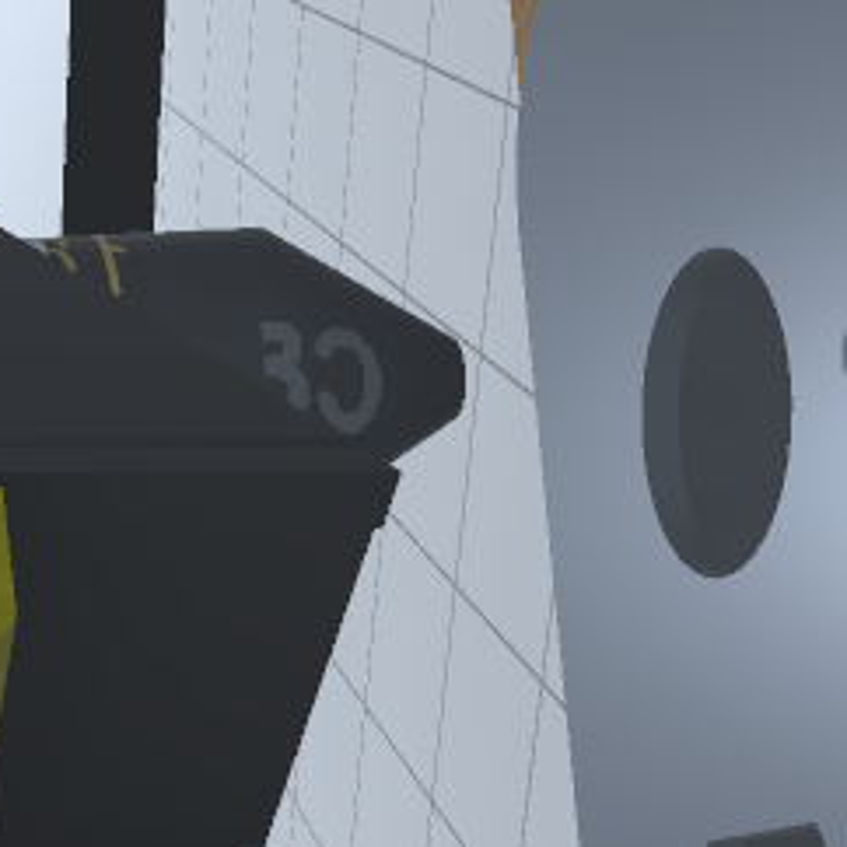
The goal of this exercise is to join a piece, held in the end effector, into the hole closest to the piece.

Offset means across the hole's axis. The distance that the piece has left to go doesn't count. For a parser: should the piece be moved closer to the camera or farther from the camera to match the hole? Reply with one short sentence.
It should be moved closer to the camera.
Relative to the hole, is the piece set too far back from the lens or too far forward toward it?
Too far back from the lens, 2 mm.
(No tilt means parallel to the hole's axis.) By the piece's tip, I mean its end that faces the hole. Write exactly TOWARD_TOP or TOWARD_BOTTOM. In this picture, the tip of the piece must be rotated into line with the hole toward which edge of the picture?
TOWARD_BOTTOM
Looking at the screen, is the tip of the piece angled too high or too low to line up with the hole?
Too high
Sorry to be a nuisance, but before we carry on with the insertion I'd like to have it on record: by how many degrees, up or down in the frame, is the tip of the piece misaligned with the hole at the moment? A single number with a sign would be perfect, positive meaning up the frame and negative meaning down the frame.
+2°
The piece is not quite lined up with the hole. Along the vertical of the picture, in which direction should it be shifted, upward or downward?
Downward
